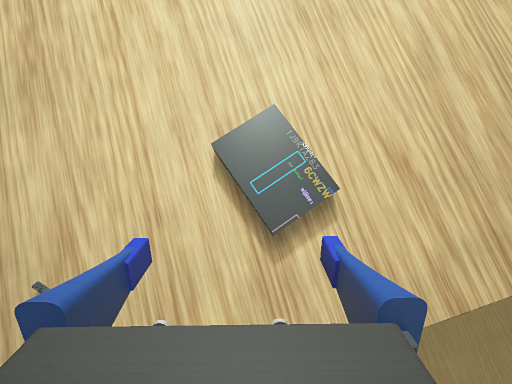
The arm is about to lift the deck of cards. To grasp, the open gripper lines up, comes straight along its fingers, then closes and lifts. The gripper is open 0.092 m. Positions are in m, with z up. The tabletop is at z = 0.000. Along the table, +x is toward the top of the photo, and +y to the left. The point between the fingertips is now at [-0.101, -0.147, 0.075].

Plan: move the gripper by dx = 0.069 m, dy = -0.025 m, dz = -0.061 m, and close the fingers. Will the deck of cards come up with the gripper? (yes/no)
no

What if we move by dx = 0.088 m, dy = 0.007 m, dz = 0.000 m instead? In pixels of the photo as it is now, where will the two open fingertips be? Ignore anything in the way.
[152, 104] and [302, 103]

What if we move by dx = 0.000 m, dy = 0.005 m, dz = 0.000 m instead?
[141, 250] and [311, 248]

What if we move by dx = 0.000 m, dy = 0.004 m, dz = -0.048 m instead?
[171, 249] and [297, 248]
